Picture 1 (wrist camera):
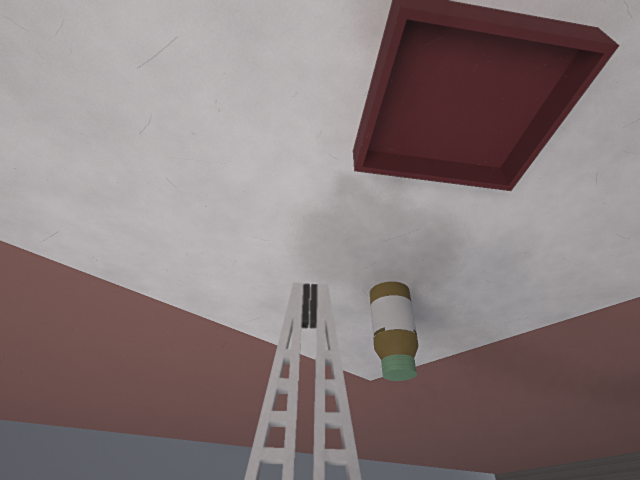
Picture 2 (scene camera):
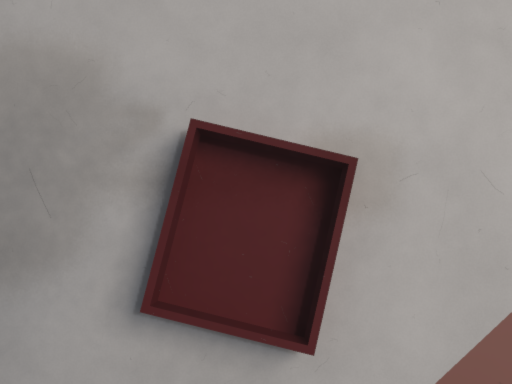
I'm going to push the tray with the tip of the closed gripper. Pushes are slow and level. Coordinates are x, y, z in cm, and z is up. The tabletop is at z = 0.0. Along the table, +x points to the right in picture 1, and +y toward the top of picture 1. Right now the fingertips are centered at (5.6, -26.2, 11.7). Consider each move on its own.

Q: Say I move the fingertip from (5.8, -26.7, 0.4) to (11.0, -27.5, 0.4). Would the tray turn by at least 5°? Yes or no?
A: Yes

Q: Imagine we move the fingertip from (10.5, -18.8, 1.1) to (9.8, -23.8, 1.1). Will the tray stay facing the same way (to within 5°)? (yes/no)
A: no

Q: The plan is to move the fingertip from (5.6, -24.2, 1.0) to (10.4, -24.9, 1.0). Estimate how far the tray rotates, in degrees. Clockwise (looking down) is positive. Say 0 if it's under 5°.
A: 0

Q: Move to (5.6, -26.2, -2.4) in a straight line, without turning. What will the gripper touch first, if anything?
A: The table

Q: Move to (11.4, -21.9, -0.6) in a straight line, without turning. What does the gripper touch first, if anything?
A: The tray
